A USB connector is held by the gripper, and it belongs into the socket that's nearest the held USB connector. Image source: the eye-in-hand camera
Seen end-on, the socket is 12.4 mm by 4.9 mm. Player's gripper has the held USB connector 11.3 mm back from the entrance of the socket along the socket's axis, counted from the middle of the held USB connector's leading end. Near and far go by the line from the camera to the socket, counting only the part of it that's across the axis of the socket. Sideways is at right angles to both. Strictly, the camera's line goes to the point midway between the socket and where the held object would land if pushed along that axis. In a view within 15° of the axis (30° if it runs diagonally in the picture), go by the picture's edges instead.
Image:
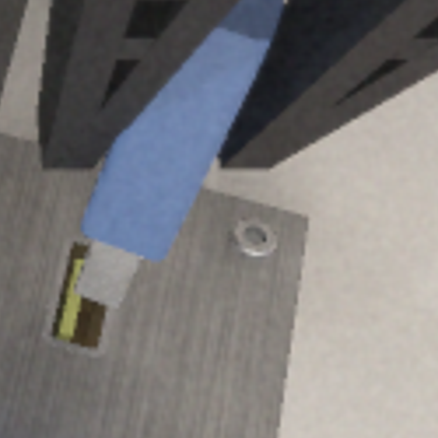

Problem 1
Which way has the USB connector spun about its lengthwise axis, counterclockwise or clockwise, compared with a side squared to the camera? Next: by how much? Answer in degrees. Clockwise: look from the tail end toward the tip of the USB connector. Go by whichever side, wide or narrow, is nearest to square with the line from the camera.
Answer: 4 degrees counterclockwise
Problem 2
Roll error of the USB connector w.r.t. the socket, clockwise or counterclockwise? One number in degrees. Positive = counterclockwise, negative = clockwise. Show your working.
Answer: Across its tip, its midline runs from [88, 246] to [133, 262]
Matched to the socket, that would run from [88, 248] to [134, 261]
So it's rolled about 5° clockwise
=> -5
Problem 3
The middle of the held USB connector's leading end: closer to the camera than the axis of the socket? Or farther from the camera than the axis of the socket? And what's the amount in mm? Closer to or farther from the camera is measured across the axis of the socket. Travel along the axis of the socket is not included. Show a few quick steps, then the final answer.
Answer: Tip at [111, 254], socket at [84, 295]
Gap along the axis ≈ 11.3 mm
Pushed straight in, it lands at [84, 313]
Its miss has a component of 16.8 px closer to the camera
Scale that way ≈ 7.98 px/mm
Offset = 16.8 / 7.98 = 2.1 mm
=> 2.1 mm closer
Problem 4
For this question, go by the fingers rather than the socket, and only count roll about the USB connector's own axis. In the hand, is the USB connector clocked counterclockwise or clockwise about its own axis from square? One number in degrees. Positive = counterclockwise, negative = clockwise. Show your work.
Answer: Across its tip, its midline runs from [88, 246] to [133, 262]
Square in the fingers, that would run from [88, 254] to [134, 254]
So it's rolled about 25° clockwise
=> -25
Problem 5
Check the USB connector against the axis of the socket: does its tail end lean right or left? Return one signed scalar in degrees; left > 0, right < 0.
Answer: 0
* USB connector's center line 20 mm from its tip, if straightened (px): [165, 133]
